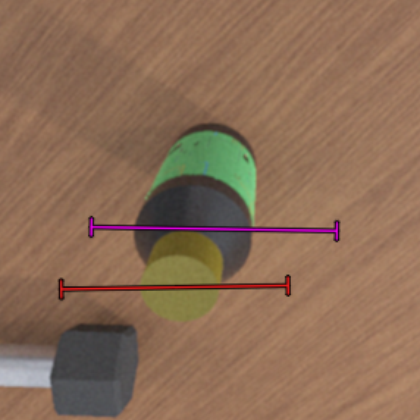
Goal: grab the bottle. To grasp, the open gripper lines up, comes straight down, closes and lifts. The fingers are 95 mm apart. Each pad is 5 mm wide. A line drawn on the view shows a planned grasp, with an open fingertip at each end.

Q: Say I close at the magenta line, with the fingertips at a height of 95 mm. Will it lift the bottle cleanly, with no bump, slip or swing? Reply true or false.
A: false
